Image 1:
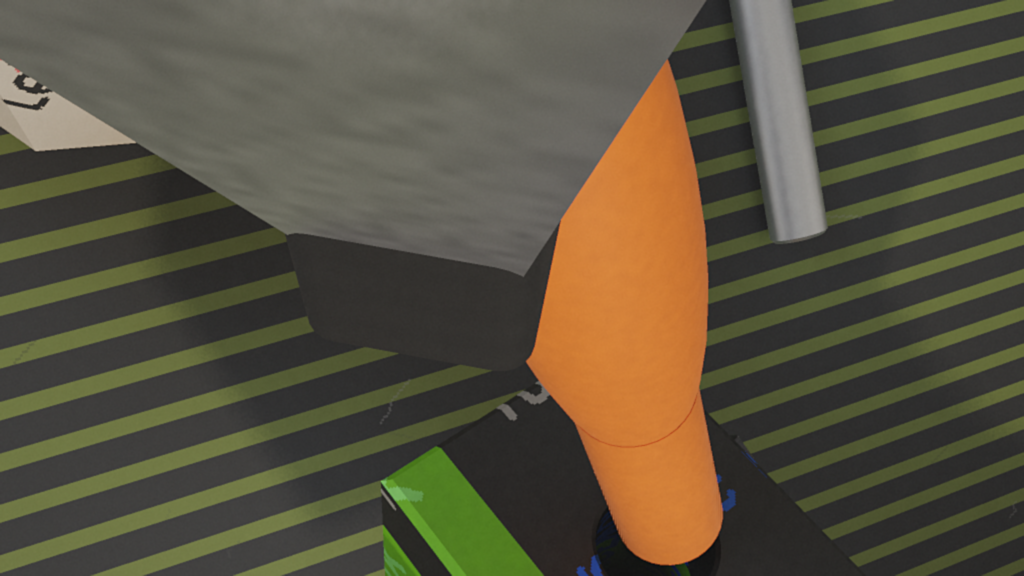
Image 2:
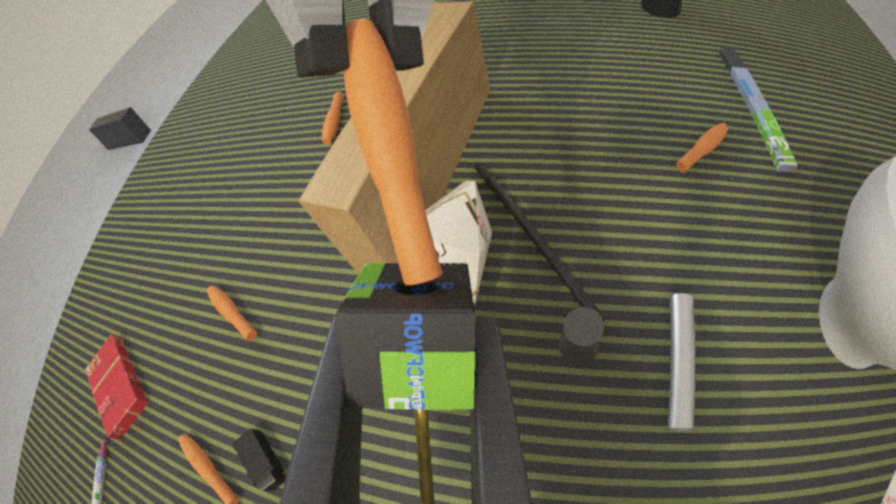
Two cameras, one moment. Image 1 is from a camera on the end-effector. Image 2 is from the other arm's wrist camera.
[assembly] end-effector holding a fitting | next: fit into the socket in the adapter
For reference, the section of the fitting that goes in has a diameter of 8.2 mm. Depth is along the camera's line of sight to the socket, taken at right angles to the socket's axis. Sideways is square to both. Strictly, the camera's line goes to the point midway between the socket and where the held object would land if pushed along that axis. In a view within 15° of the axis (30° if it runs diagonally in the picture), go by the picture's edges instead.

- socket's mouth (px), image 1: (656, 542)
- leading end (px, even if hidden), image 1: (669, 515)
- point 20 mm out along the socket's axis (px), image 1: (715, 411)
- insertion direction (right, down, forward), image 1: [-0.08, 0.59, 0.80]
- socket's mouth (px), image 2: (415, 286)
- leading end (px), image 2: (423, 279)
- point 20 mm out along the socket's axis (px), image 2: (412, 191)
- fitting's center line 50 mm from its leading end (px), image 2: (365, 55)
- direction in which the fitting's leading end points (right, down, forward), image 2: [0.26, 0.96, 0.08]
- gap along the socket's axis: 1.3 mm
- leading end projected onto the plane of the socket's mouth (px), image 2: (423, 285)
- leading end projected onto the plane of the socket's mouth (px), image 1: (665, 522)

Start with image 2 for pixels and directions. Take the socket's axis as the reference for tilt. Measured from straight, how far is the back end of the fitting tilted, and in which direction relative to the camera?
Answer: 12°, away from the camera

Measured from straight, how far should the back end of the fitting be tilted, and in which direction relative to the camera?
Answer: 12°, toward the camera

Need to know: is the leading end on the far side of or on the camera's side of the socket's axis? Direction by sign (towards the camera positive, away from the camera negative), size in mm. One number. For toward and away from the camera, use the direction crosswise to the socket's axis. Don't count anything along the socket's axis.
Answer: -0.6

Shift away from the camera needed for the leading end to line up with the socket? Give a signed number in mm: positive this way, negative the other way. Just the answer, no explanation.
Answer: -0.6

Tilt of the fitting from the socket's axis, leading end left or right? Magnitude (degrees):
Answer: right, 14 degrees

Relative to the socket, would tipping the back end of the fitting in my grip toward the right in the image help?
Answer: Yes

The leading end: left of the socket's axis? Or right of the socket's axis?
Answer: right

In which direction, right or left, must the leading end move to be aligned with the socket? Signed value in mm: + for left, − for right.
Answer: +1.7
